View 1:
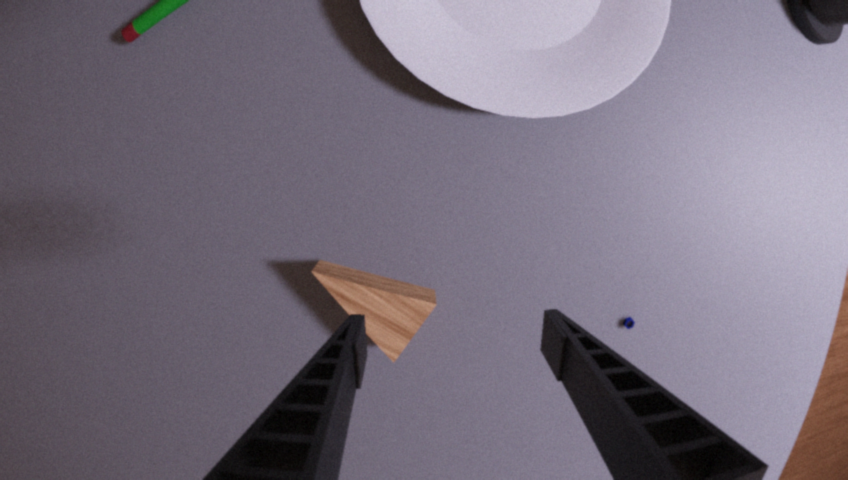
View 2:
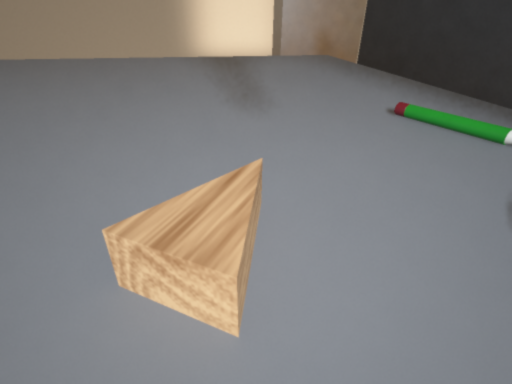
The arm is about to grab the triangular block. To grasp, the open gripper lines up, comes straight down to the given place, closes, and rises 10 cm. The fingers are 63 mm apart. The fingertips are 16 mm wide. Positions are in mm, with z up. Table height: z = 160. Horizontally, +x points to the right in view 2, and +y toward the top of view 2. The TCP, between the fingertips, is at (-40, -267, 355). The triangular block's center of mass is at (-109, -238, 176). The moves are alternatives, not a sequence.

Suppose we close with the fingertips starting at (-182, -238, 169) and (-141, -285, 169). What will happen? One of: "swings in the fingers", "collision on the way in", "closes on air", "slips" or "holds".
closes on air

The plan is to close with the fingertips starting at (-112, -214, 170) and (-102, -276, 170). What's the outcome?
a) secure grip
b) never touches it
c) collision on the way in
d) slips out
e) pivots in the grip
c

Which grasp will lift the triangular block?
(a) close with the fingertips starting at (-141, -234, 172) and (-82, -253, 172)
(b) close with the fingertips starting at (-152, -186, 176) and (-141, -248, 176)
(a)

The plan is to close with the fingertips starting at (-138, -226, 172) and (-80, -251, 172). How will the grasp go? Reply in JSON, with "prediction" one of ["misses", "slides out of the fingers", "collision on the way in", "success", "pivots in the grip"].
{"prediction": "success"}

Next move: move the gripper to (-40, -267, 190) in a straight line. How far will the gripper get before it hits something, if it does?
All the way

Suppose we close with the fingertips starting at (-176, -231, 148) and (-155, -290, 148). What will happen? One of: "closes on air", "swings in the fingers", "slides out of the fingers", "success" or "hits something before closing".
hits something before closing

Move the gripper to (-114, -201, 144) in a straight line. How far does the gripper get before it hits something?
About 183 mm

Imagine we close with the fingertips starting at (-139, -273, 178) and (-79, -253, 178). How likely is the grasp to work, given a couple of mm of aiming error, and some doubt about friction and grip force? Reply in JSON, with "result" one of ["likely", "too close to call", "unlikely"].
{"result": "too close to call"}
